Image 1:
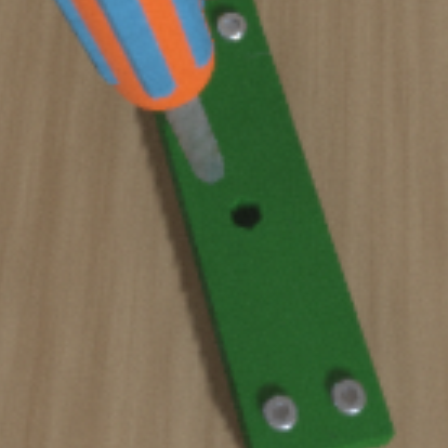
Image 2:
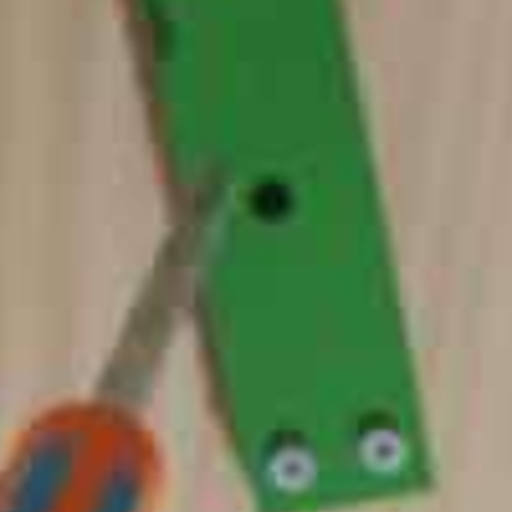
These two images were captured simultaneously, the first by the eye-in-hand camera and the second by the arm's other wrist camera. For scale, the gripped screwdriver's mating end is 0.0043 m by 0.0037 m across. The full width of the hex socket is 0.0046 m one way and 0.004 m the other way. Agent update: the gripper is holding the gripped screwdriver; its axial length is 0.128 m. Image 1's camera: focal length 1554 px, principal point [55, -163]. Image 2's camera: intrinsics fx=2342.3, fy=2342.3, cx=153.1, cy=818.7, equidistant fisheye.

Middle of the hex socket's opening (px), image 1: [245, 212]
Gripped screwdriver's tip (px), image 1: [210, 169]
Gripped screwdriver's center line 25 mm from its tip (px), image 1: [192, 128]
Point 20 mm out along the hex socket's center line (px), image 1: [258, 157]
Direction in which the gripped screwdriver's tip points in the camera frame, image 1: [0.18, 0.39, 0.90]
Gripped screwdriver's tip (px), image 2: [217, 178]
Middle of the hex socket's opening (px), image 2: [270, 199]
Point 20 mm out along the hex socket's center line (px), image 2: [277, 242]
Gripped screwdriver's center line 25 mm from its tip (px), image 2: [171, 283]
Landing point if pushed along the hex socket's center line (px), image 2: [216, 164]
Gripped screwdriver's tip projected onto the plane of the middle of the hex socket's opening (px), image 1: [206, 189]

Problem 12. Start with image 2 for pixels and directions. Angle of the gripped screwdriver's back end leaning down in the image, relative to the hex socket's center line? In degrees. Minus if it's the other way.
+11

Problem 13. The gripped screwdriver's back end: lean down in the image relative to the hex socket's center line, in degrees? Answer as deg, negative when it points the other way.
+11

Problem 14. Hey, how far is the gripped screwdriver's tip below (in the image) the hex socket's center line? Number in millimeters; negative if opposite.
-3.4

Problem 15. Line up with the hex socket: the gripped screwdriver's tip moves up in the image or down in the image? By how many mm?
3.4 mm down

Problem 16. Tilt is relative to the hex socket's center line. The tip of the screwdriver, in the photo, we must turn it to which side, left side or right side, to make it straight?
left

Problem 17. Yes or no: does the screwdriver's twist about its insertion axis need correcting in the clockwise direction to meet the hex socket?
No

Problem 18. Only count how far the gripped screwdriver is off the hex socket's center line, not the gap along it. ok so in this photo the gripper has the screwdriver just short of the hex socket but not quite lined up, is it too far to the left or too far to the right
too far to the left

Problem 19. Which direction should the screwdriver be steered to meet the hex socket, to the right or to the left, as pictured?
It should be steered to the right.

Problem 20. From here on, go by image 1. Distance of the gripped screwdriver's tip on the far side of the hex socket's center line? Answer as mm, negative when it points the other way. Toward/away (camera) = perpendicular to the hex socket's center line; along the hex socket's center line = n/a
+2.1

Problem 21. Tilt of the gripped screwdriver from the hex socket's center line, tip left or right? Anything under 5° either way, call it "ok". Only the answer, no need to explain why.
Right

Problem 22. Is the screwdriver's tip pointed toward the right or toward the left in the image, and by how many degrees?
Toward the right, 6°
